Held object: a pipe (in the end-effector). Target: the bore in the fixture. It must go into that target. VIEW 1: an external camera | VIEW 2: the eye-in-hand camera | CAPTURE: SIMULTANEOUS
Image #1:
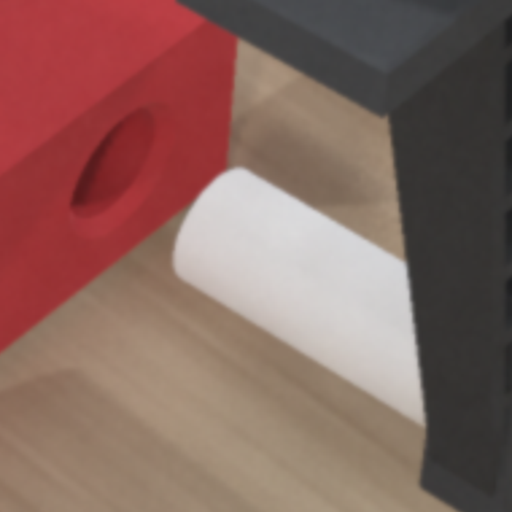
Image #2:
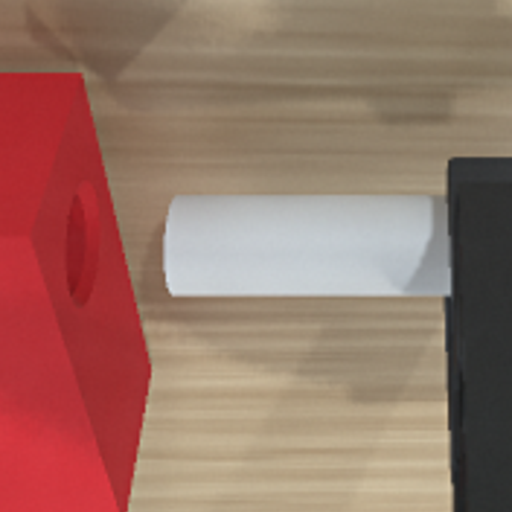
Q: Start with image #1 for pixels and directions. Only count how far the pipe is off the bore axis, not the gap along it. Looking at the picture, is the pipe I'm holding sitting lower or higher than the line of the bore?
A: higher
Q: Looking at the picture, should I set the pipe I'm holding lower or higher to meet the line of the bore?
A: lower
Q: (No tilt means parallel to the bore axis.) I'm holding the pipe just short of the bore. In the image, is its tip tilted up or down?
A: Down
